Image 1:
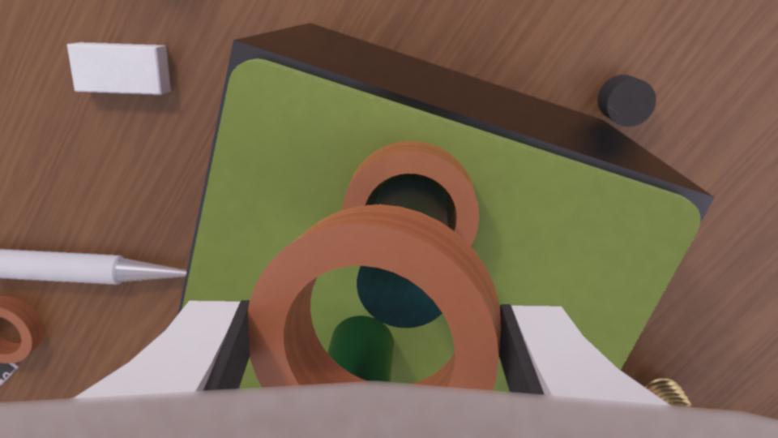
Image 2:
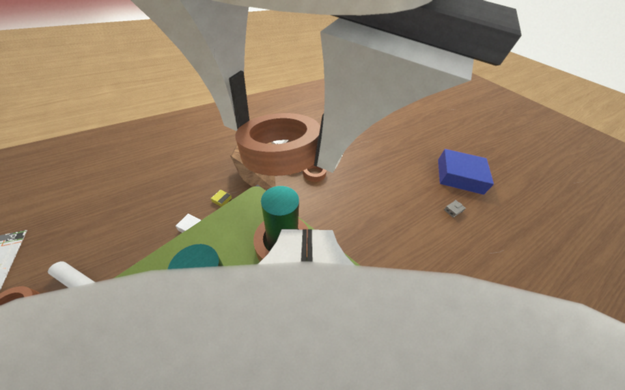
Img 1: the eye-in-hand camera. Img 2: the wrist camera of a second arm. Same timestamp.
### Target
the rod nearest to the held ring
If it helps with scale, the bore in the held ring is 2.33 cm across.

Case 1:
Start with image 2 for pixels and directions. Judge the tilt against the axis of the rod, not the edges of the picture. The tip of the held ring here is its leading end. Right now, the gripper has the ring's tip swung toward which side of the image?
Right
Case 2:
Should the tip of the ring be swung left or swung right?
It should be swung left.
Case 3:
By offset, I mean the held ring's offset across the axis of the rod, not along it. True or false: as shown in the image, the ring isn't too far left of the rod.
True
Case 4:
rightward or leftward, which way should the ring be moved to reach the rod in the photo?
leftward
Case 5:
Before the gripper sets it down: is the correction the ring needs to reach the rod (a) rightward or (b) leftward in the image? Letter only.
b
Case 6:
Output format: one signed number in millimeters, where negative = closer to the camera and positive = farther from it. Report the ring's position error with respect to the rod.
7.3
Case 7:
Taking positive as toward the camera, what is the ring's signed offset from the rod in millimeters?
-7.3 mm
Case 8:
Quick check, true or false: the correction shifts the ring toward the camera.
True
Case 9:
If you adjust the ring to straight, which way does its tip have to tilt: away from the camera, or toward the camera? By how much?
Away from the camera, 9 degrees
